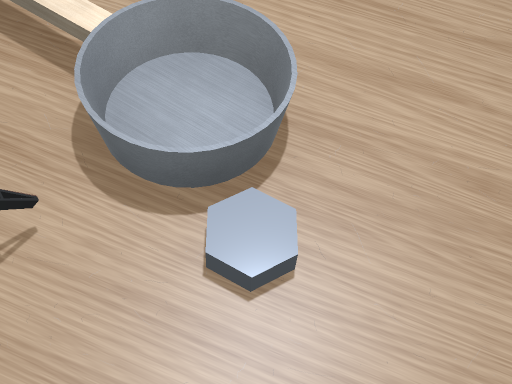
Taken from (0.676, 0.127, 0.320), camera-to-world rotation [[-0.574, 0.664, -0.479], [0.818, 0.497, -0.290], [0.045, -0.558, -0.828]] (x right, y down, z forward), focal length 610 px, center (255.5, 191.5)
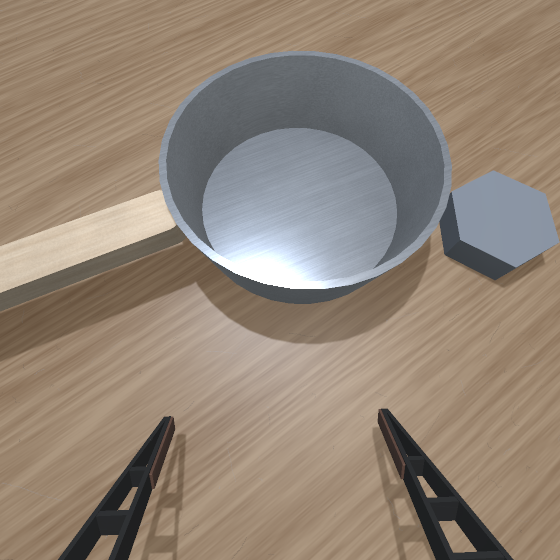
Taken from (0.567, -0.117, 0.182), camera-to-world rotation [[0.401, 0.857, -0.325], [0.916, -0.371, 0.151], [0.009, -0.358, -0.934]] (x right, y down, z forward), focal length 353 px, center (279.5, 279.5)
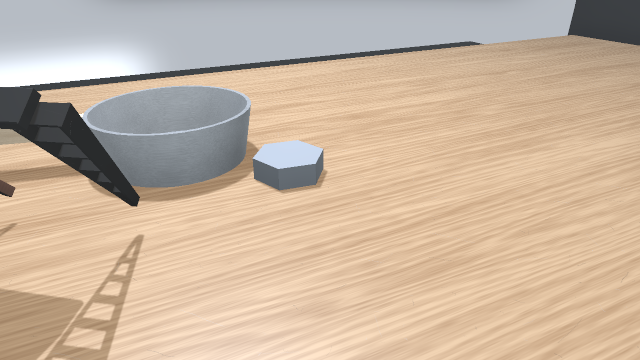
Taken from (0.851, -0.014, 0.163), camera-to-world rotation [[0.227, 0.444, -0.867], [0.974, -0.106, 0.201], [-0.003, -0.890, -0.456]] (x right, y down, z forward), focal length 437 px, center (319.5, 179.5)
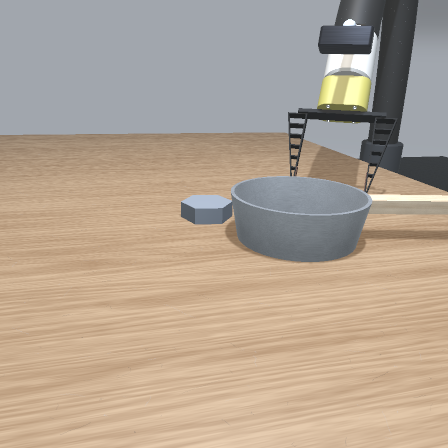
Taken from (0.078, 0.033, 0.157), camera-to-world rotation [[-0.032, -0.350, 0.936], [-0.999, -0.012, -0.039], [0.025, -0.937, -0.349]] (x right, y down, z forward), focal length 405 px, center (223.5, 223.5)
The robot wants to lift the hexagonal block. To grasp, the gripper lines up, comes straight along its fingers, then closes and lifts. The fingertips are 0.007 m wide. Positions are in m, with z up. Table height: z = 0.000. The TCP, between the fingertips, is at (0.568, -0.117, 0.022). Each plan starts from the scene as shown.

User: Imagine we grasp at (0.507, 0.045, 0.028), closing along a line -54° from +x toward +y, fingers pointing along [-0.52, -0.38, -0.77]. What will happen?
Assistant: The fingers miss it, and close on air.

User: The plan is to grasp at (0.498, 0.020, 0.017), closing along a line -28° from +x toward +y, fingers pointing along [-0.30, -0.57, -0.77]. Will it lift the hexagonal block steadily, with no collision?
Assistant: No.

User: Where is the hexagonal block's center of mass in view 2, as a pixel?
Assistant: (494, 224)
